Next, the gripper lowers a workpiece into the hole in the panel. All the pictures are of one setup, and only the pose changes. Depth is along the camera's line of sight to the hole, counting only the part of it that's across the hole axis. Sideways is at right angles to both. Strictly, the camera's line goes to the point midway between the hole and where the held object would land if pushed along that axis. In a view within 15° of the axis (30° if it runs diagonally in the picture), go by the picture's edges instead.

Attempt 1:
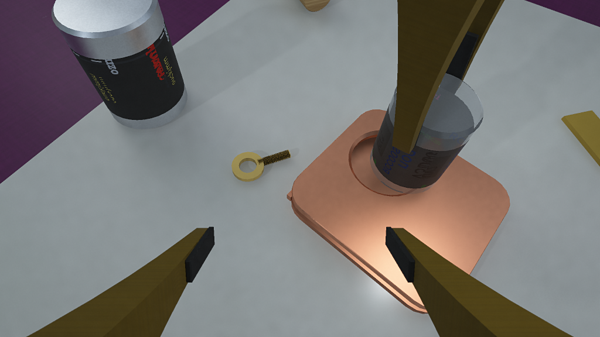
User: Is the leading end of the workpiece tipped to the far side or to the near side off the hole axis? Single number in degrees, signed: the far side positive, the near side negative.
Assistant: 0

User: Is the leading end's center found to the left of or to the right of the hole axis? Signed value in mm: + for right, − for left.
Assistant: 9.7

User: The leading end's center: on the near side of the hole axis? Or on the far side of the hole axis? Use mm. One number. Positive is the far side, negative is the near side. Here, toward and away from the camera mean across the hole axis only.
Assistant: -1.7

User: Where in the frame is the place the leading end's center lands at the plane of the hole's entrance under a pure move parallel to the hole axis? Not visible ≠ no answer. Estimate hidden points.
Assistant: (400, 170)

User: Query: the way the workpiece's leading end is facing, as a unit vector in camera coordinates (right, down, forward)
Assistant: [-0.04, 0.52, 0.86]

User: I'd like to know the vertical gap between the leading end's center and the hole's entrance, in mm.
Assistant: 6.9 mm

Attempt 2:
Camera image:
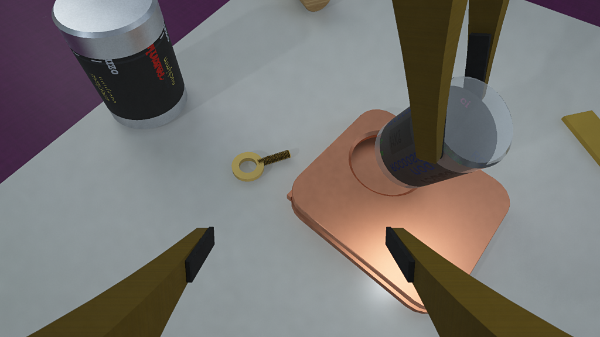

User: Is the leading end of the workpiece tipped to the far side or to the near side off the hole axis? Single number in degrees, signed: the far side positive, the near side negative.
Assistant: 11

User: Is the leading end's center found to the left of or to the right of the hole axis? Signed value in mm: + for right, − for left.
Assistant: 8.0

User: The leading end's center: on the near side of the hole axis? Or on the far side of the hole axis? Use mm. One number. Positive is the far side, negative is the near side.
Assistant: -1.4

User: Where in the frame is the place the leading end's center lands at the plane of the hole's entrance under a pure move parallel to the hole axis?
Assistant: (398, 168)

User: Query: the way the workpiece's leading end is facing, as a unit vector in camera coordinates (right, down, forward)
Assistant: [-0.22, 0.21, 0.95]

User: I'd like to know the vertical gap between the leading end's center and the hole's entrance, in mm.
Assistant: 17.5 mm

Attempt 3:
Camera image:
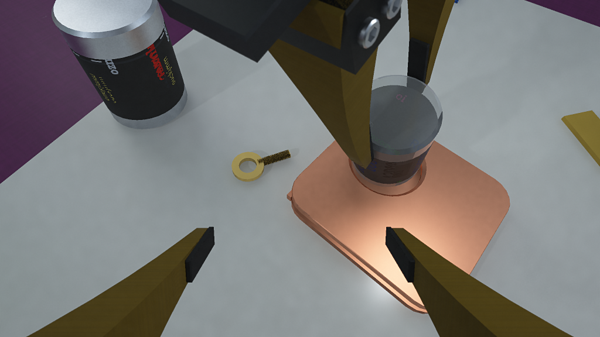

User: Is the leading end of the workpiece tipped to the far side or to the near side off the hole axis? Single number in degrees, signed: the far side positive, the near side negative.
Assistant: 16

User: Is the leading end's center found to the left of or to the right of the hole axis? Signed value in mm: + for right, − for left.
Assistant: -2.6

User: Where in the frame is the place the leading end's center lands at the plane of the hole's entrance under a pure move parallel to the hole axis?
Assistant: (383, 160)

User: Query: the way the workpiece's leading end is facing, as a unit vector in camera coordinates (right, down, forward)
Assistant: [0.14, 0.32, 0.94]

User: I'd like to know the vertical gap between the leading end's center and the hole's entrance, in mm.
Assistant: 6.3 mm

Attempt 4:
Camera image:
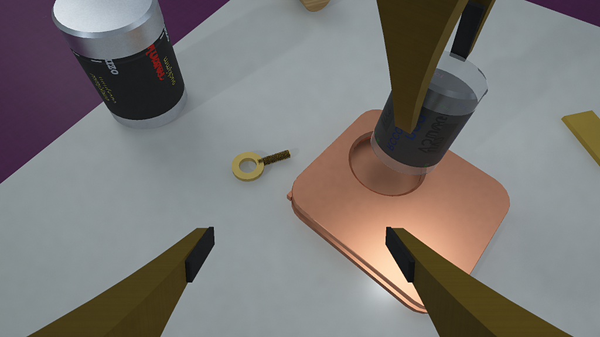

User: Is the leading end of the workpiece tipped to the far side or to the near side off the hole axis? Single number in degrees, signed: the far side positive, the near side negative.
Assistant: -13

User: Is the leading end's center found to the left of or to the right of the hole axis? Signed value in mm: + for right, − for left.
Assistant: 5.6

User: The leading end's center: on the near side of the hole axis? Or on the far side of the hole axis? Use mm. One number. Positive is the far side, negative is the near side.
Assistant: 4.2

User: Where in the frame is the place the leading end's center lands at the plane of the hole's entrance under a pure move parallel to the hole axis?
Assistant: (397, 160)

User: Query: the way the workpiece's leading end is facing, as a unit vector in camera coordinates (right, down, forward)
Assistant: [-0.17, 0.66, 0.73]

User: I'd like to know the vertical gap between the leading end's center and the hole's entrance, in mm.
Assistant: 11.0 mm

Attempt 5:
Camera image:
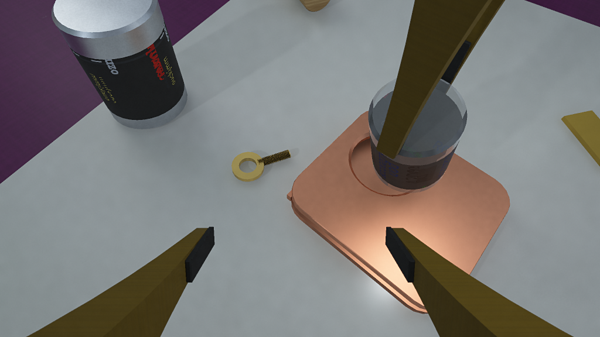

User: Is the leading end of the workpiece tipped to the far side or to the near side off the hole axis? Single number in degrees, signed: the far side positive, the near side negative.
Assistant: 17

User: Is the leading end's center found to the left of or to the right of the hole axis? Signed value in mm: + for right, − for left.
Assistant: 10.8

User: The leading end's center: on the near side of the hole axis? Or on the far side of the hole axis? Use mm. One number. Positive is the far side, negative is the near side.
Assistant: -1.9

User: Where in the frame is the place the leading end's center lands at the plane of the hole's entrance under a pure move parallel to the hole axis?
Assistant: (402, 171)

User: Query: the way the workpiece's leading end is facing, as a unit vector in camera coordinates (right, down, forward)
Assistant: [0.22, 0.34, 0.91]

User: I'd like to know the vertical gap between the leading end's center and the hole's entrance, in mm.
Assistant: 13.6 mm

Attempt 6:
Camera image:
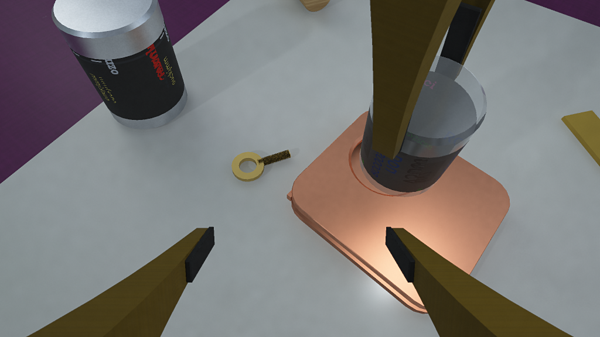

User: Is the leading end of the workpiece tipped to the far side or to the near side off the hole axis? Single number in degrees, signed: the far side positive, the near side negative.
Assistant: 9

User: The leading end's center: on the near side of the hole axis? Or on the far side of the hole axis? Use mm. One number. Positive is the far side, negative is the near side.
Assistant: -20.0

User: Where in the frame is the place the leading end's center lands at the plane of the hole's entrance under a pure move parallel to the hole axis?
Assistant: (383, 189)

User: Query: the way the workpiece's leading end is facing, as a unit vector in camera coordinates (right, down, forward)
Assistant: [0.05, 0.41, 0.91]

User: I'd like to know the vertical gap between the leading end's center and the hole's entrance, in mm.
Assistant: 32.8 mm

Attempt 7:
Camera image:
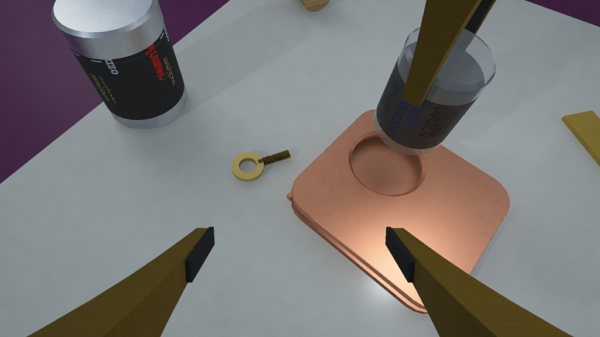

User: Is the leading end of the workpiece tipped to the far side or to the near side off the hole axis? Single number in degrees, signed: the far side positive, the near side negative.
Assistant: 2

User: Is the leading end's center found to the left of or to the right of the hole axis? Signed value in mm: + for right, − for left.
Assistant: 1.5

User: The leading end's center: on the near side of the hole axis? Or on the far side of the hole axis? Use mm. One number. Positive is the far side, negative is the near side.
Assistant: 12.5

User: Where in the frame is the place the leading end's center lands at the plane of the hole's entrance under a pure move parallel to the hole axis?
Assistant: (396, 148)

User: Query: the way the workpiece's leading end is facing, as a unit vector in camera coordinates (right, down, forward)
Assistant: [-0.08, 0.47, 0.88]

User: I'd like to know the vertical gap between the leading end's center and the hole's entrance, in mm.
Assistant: 23.2 mm

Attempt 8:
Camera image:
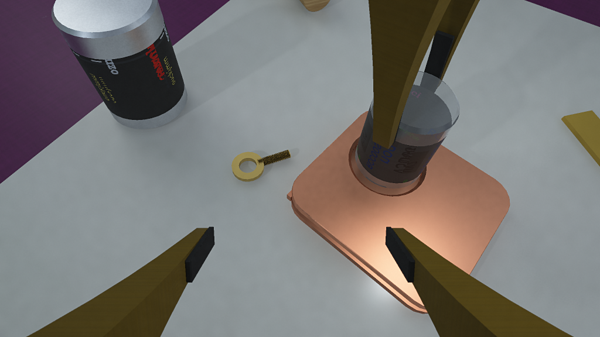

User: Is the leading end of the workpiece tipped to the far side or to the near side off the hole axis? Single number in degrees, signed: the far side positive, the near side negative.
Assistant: 0

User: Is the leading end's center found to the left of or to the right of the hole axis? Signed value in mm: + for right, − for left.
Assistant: 0.0

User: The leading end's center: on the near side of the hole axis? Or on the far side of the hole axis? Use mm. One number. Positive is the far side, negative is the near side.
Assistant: 0.0

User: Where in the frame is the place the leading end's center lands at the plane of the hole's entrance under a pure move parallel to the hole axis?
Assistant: (387, 161)

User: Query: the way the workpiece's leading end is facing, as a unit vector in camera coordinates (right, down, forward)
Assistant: [-0.05, 0.52, 0.85]

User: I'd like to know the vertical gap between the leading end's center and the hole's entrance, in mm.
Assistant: 1.0 mm
